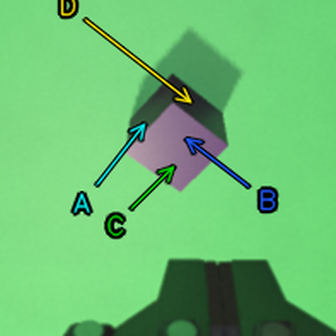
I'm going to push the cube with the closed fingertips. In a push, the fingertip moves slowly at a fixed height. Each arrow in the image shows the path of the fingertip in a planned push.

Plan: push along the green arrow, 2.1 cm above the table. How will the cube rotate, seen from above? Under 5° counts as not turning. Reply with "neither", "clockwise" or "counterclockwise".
counterclockwise
